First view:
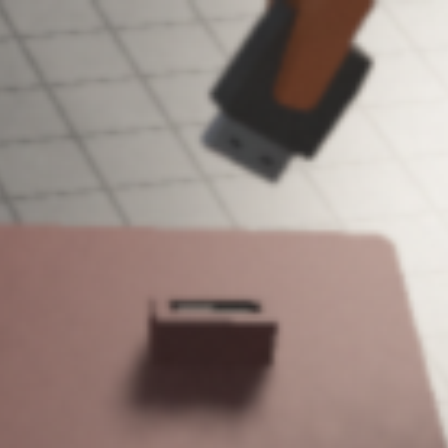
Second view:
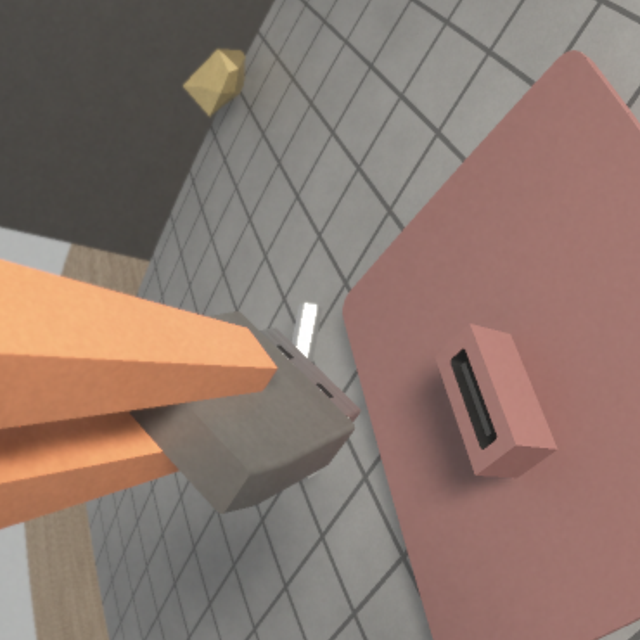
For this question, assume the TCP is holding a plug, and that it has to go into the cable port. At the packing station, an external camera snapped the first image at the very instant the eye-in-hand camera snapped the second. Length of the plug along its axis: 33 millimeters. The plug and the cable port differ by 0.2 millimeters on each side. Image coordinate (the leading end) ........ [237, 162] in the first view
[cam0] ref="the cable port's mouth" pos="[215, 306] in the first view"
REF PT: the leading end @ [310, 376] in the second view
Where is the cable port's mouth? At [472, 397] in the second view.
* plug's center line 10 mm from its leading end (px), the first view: [263, 123]
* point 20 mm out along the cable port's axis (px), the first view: [225, 227]
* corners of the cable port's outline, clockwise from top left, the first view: [167, 299], [260, 301], [262, 313], [169, 311]
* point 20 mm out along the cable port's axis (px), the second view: [390, 384]
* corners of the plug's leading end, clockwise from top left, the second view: [274, 325], [362, 410], [348, 429], [262, 345]
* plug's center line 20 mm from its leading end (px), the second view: [234, 403]
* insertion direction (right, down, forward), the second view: [0.76, 0.16, 0.62]
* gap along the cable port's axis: 0.036 m
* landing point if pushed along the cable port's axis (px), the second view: [471, 402]
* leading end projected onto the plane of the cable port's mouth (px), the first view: [218, 308]
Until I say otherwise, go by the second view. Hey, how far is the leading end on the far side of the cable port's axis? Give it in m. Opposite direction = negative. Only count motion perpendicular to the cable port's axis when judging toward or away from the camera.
0.000
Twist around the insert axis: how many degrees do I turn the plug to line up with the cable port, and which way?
13°, clockwise
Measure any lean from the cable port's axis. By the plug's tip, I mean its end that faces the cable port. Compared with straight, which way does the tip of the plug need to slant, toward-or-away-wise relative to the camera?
Toward the camera
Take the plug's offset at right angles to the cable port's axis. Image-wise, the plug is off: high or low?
Low
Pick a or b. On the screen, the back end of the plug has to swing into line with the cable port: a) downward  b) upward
b
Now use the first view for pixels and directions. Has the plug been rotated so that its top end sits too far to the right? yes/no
yes
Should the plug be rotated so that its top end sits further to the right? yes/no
no
